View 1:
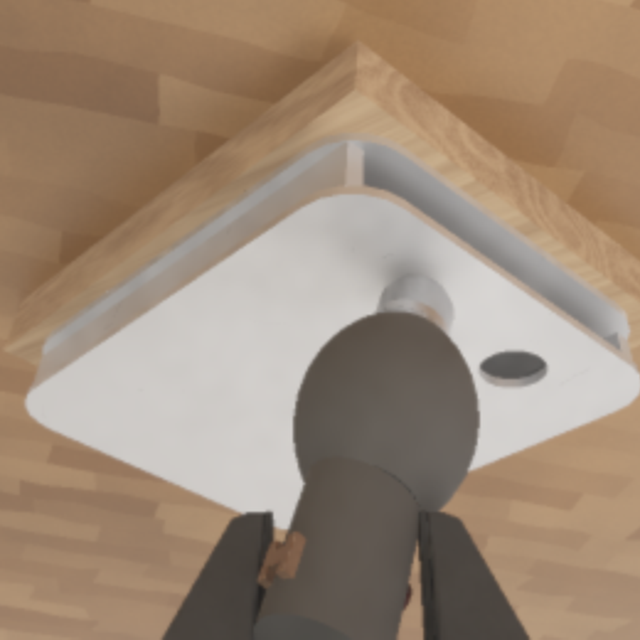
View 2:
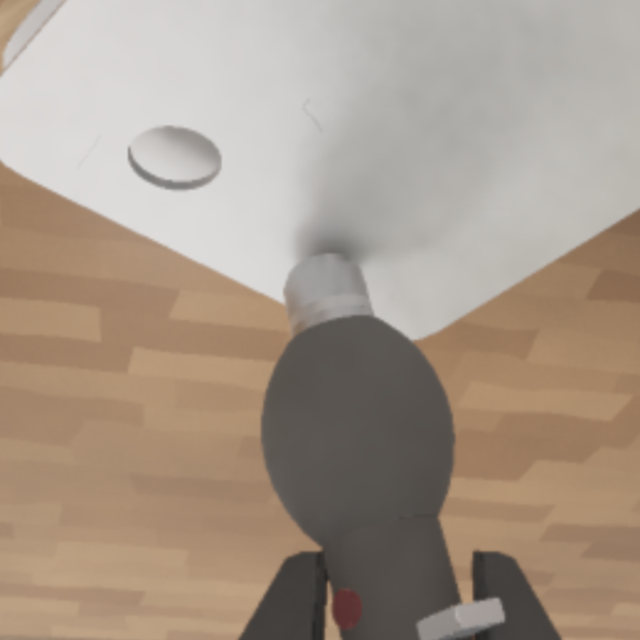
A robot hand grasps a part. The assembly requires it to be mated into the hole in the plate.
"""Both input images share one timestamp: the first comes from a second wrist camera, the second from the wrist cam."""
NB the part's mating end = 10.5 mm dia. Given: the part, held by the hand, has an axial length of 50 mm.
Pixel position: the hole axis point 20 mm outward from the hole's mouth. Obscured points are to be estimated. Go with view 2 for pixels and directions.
(146, 304)

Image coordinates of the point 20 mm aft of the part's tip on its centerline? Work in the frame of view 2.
(355, 420)

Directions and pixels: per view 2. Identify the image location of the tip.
(320, 270)

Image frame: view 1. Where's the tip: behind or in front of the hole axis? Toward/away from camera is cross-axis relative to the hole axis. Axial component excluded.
in front

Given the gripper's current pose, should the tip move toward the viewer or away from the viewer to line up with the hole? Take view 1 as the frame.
away

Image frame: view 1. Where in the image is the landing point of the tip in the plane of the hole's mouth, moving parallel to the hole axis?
(419, 289)

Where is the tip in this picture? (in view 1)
(419, 297)

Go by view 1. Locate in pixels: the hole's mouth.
(513, 369)

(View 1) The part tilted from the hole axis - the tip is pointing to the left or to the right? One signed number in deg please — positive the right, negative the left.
11

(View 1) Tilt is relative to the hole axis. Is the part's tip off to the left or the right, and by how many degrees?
The right, 11°

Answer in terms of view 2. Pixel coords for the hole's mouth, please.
(175, 159)

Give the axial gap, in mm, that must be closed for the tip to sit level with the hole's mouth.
1.4 mm

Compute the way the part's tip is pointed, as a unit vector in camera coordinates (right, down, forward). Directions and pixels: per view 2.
[-0.26, -0.78, 0.57]

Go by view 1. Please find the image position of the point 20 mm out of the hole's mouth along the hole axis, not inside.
(527, 499)

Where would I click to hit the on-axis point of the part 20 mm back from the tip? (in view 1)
(388, 409)

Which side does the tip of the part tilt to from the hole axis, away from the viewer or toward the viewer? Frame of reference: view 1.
away

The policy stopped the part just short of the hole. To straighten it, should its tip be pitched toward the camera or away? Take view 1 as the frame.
Its tip should be pitched toward the camera.

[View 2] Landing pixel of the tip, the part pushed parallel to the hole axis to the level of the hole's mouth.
(320, 261)

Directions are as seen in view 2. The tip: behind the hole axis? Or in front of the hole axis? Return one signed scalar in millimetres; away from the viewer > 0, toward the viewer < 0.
16.8

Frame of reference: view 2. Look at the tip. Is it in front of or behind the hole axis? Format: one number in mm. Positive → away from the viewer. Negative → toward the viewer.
16.8

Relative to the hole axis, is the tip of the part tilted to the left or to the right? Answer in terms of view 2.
left

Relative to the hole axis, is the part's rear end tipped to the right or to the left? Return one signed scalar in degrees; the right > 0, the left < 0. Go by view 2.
14
